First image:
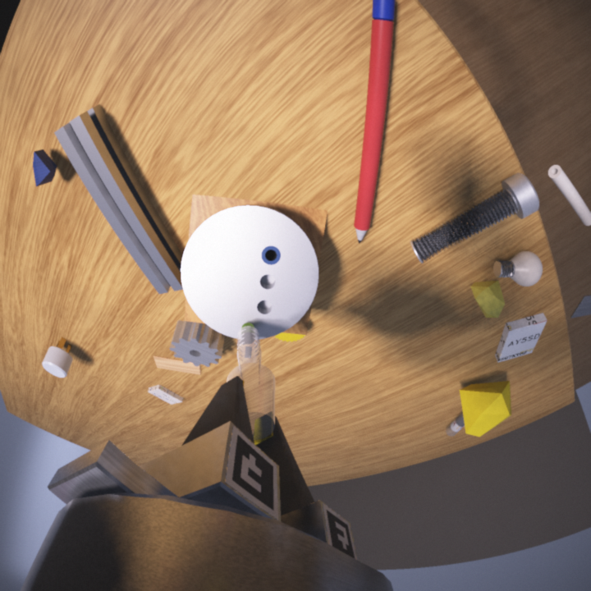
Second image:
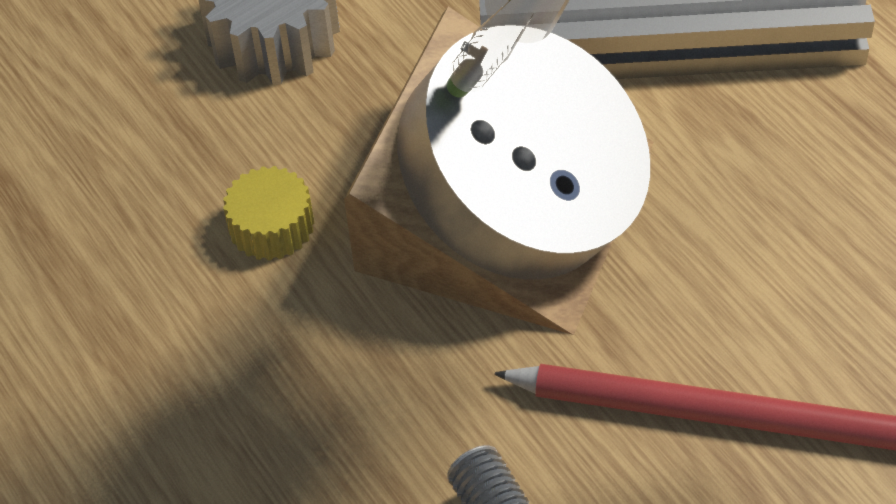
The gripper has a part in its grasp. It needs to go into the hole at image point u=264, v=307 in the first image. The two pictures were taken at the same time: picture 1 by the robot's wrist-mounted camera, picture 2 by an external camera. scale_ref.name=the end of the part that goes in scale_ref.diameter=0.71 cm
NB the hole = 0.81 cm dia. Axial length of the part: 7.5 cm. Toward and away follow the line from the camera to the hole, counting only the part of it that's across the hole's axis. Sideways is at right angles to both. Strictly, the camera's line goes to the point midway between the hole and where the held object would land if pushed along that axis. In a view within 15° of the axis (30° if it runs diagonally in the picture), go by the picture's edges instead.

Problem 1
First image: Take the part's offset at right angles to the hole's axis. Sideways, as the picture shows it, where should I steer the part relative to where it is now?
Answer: Further right
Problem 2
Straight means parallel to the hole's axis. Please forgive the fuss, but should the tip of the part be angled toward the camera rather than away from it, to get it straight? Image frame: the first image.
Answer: No
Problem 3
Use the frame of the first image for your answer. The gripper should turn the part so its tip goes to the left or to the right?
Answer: So the tip goes to the right.
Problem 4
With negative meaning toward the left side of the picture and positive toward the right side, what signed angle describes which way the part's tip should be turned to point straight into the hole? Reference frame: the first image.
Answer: +6°
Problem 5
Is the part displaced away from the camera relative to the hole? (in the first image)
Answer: Yes
